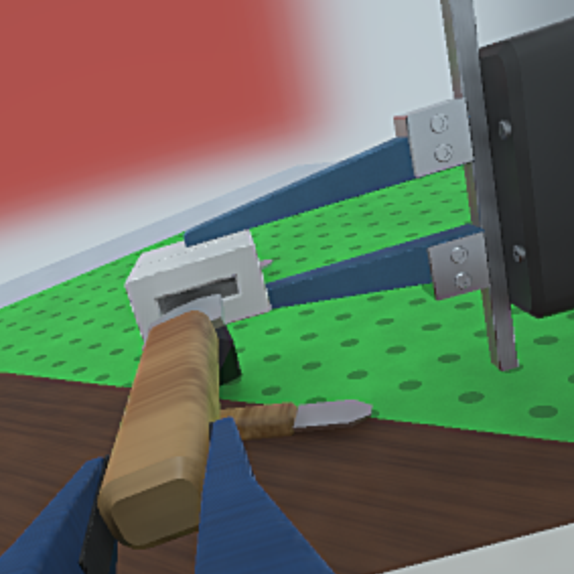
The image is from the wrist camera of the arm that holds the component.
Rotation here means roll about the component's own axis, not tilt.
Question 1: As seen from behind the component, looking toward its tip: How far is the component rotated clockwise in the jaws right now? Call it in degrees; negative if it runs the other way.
-4
